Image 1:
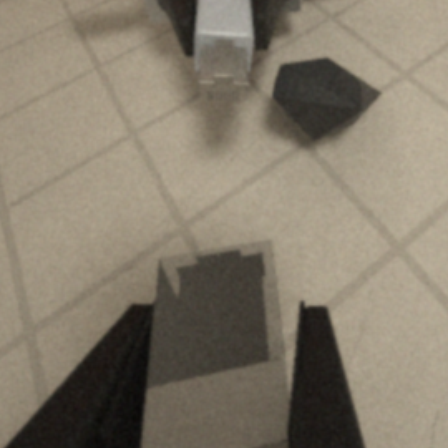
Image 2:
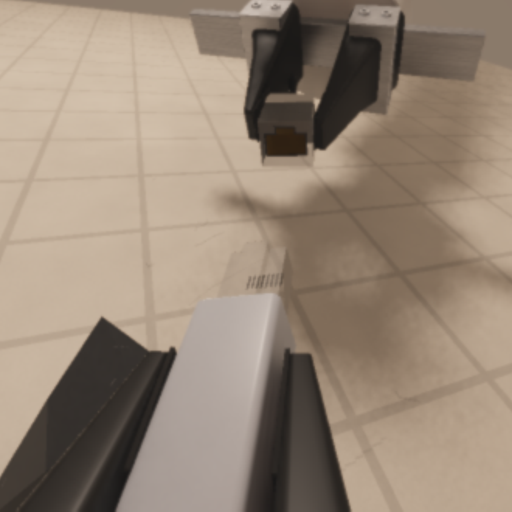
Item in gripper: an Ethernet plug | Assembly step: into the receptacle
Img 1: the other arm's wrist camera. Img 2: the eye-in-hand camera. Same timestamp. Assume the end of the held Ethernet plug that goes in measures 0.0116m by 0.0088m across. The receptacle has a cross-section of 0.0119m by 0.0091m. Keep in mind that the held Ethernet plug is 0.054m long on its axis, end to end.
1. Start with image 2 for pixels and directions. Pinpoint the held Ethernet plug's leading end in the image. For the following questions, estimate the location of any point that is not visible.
(263, 261)

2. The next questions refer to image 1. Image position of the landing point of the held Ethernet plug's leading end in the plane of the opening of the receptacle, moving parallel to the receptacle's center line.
(230, 280)

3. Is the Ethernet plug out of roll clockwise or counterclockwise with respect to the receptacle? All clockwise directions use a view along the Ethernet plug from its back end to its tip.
Counterclockwise

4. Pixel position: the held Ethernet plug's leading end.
(223, 92)

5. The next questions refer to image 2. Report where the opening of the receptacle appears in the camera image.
(286, 144)

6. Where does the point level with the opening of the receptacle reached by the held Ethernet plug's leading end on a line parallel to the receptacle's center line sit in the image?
(284, 154)

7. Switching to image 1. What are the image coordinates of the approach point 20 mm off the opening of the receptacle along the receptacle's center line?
(220, 171)

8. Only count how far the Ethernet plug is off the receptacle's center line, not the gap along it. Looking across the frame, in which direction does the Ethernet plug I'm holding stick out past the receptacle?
To the right.

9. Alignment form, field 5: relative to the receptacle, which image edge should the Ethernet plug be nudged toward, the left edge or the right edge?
Left edge

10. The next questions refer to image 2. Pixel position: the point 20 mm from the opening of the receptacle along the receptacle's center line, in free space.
(279, 179)

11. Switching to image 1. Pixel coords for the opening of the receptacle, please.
(223, 272)

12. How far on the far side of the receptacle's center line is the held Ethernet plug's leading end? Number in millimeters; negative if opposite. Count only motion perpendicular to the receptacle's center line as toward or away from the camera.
3.3

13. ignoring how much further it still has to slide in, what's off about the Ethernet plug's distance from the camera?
it's too far

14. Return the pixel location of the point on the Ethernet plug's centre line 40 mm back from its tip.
(224, 6)

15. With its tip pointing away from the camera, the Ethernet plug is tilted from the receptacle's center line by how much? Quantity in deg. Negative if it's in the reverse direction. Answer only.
0

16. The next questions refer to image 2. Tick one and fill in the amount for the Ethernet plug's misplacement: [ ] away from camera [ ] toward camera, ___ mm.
Away from camera, 3.4 mm

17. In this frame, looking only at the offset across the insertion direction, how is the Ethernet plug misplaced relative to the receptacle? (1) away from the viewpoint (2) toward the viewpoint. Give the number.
1
